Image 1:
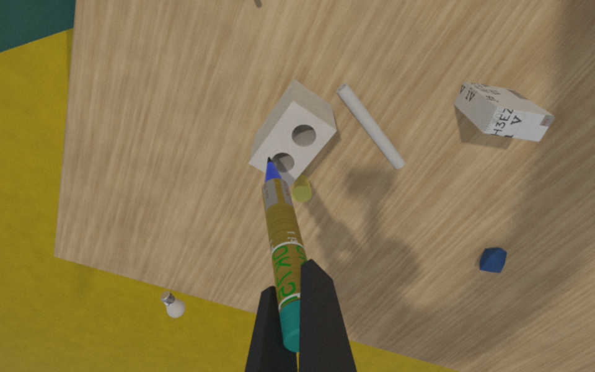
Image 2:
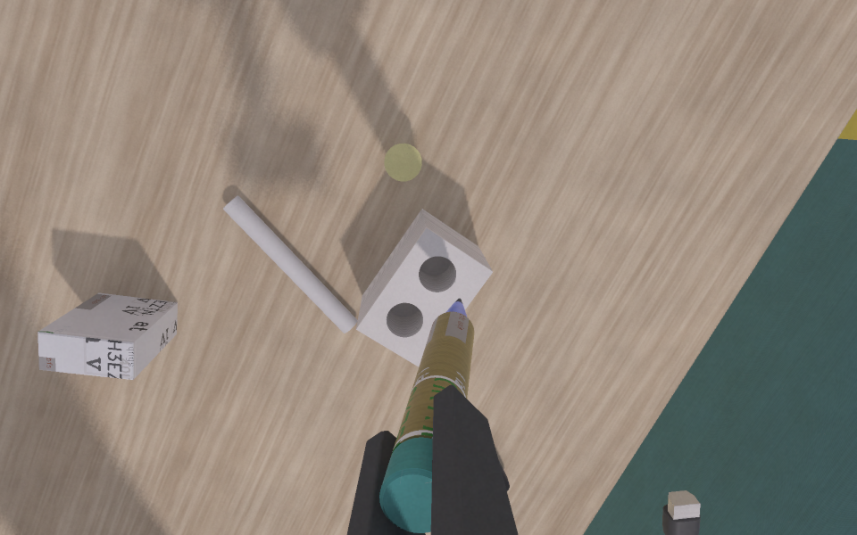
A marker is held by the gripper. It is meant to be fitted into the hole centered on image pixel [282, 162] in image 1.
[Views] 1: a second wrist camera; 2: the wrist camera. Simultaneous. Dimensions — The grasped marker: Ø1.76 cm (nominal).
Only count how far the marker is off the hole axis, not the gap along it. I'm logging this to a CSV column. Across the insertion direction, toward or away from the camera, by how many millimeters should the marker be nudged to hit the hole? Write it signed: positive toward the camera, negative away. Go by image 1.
-8.6
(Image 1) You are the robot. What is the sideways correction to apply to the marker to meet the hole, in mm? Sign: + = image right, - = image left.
+10.9 mm
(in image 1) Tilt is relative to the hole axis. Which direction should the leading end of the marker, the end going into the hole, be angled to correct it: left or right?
right
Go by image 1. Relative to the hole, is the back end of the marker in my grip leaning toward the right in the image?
Yes
